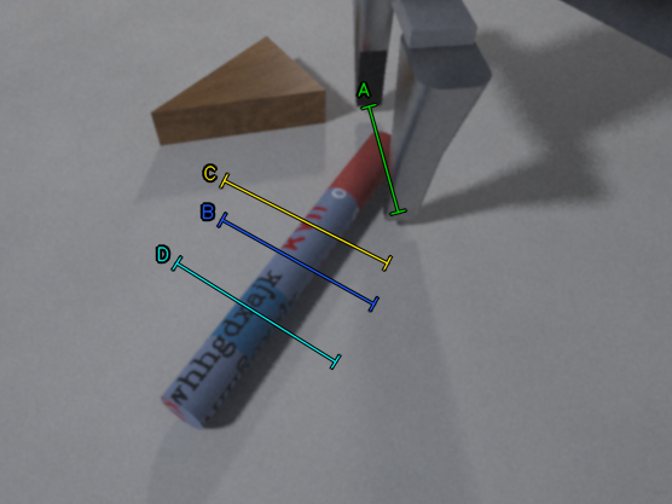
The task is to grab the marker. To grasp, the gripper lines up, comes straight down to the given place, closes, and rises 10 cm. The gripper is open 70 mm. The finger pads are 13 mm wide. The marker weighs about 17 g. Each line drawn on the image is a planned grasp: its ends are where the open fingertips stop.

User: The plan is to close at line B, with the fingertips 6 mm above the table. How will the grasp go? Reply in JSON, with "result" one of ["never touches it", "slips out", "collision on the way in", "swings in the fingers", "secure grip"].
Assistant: {"result": "secure grip"}
